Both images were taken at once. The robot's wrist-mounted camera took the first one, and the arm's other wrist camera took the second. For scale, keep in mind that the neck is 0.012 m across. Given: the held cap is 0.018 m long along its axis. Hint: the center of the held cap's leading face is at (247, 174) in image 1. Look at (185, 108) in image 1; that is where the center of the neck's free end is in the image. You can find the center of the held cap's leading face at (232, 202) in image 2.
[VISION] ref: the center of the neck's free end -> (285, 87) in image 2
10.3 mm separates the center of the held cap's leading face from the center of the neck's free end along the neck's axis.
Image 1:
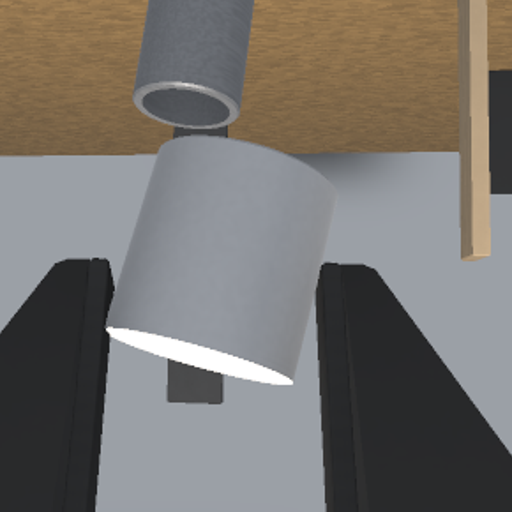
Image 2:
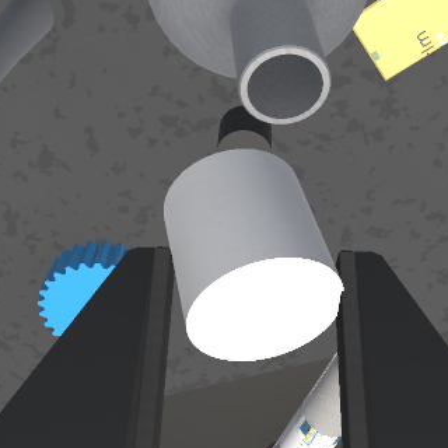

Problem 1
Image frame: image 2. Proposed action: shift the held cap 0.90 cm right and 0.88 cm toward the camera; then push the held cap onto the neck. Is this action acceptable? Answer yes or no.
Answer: No. Swing the held cap's tail end 8° left, pivoting on its leading end. Then make that move, and guide it straight on.
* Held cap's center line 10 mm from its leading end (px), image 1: (220, 273)
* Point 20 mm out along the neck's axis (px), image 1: (159, 283)
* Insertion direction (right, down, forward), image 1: [0.13, -0.95, 0.27]
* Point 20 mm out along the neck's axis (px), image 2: (309, 192)
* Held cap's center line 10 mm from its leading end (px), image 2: (249, 259)
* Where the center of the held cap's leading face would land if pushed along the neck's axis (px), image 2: (226, 151)
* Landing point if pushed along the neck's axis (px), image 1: (259, 76)
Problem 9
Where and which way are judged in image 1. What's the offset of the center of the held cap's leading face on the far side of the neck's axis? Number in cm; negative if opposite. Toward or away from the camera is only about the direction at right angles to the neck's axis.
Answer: -1.03
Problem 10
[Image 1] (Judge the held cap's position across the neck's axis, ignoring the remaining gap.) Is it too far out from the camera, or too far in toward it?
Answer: Too far in toward the camera, 10.3 mm.
